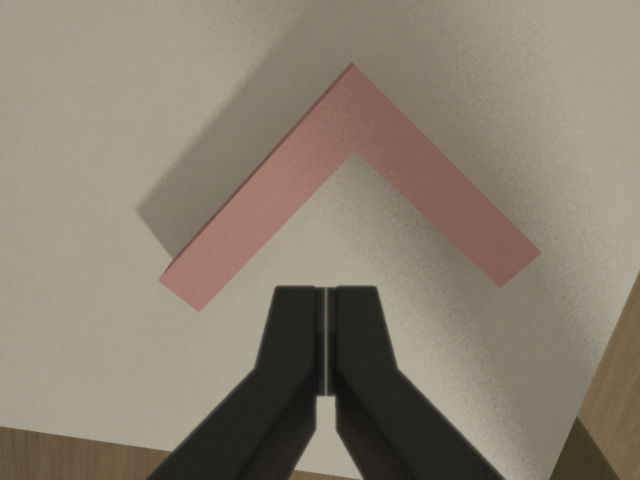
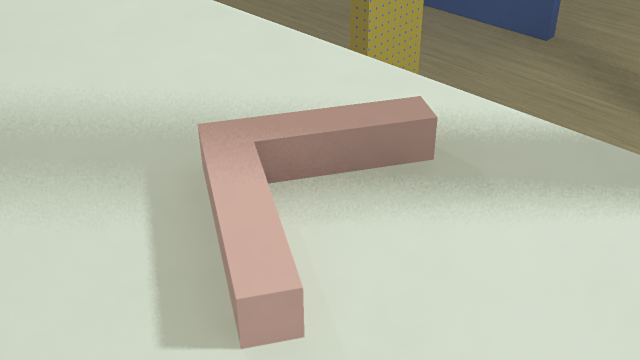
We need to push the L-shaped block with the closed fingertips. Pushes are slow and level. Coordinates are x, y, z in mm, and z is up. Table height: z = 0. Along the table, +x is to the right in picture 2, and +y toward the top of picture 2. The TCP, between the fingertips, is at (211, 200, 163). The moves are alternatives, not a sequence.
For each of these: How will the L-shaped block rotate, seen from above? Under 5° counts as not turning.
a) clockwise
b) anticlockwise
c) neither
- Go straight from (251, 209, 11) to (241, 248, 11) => b
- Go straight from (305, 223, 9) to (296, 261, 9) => b
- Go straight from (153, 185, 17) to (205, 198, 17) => c
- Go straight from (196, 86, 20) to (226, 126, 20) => b
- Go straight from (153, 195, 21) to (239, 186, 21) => b
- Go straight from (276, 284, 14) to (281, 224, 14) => a
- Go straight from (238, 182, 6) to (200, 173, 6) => a
